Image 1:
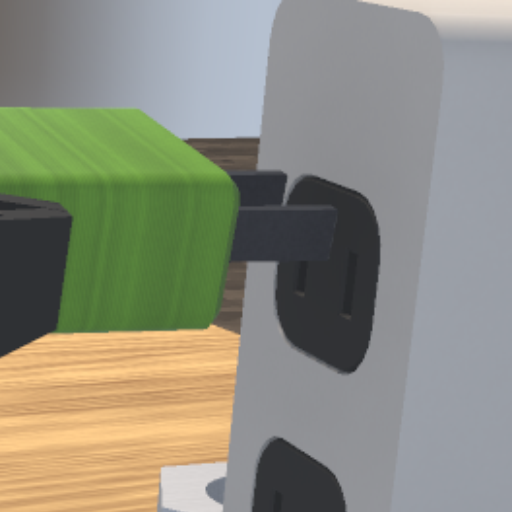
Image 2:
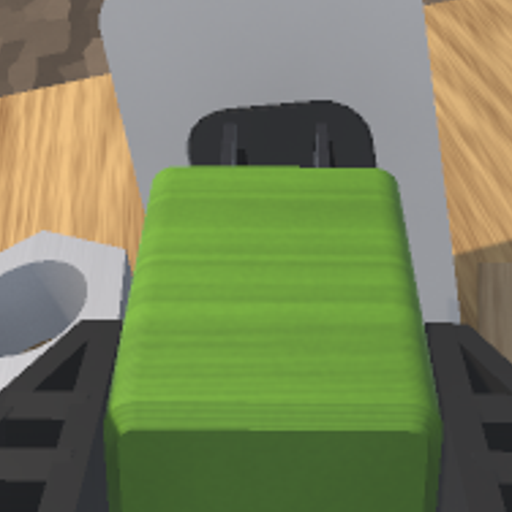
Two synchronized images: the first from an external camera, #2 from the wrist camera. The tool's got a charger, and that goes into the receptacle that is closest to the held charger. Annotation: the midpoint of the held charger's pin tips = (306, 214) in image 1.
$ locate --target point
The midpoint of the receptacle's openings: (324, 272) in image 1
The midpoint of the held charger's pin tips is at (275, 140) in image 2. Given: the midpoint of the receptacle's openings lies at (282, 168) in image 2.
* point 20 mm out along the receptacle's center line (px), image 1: (170, 272)
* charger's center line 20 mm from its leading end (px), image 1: (155, 216)
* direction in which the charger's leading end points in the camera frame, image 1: [0.95, -0.05, 0.32]
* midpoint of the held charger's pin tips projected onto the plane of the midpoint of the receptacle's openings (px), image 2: (276, 127)
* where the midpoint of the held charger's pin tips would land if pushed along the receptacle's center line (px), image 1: (331, 215)
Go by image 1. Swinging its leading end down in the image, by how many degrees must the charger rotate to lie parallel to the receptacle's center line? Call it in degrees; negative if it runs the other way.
1
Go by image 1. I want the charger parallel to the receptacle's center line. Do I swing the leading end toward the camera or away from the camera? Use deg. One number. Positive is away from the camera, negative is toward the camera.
-4
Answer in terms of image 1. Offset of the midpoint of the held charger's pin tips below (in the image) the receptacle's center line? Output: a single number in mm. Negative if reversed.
-7
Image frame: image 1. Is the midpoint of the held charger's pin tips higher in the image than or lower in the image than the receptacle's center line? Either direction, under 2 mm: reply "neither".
higher
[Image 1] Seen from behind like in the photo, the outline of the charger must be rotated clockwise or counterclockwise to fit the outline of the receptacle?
counterclockwise
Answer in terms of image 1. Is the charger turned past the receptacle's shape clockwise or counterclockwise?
clockwise
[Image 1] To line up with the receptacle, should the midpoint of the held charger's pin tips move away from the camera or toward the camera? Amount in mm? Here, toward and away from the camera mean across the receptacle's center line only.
2 mm away
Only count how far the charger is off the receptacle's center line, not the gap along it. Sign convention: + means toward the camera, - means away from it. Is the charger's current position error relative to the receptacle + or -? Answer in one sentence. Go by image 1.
The error is +.
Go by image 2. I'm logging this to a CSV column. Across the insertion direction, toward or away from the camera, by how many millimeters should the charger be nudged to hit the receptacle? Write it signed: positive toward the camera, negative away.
-7
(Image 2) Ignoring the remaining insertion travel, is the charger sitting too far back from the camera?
No.
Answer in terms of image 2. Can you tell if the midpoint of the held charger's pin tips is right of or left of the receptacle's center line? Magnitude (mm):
2 mm left
